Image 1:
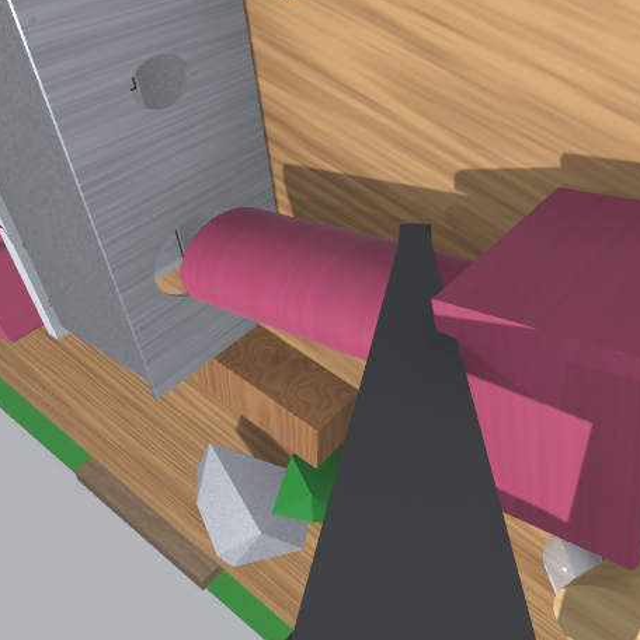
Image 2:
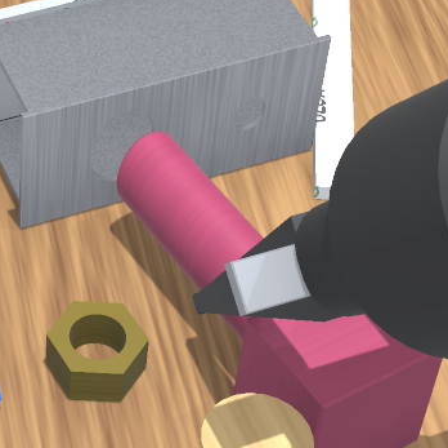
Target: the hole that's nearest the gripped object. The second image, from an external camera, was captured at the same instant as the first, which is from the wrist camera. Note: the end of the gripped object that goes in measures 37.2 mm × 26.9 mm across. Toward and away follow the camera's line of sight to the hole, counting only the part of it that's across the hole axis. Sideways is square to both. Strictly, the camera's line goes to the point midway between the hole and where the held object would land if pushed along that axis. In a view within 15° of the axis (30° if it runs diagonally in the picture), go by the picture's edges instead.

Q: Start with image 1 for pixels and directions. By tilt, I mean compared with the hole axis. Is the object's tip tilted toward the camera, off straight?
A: No.

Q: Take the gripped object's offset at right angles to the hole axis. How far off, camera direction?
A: 2.9 mm too close to the camera.

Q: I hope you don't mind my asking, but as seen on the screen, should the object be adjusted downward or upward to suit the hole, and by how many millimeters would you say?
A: Downward, 2.9 mm

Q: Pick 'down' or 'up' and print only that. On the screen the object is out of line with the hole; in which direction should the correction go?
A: down

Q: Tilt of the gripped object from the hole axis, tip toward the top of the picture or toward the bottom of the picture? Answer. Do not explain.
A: Down
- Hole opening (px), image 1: [204, 251]
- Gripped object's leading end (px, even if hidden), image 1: [230, 253]
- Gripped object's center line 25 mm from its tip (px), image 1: [288, 270]
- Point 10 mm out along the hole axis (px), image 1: [227, 262]
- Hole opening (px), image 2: [122, 146]
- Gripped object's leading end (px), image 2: [144, 165]
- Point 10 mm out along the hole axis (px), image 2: [132, 164]
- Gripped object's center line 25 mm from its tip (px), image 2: [181, 207]
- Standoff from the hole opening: 11.9 mm
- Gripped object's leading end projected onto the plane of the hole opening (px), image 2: [132, 145]
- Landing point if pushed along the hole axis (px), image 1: [203, 240]
